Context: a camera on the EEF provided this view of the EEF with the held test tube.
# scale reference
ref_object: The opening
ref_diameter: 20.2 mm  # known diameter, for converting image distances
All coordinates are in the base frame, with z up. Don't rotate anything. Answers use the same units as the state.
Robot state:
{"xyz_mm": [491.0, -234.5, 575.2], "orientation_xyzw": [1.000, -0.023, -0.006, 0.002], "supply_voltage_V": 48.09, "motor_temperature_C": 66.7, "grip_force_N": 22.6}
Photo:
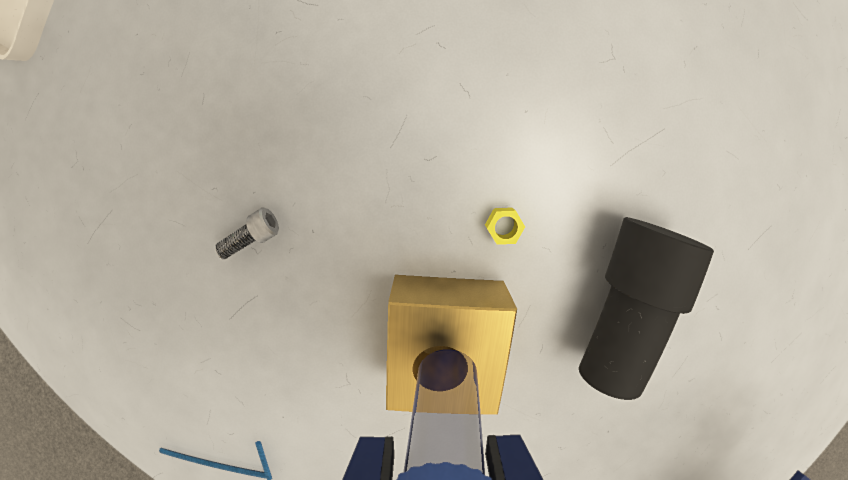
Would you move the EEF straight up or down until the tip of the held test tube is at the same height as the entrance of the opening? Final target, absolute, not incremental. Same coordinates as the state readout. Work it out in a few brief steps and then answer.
Now at [491.0, -234.5, 575.2]
Move by [0.0, 0.0, -11.5]
x: 491.0 + 0.0 = 491.0
y: -234.5 + 0.0 = -234.5
z: 575.2 - 11.5 = 563.7
Final answer: [491.0, -234.5, 563.7]
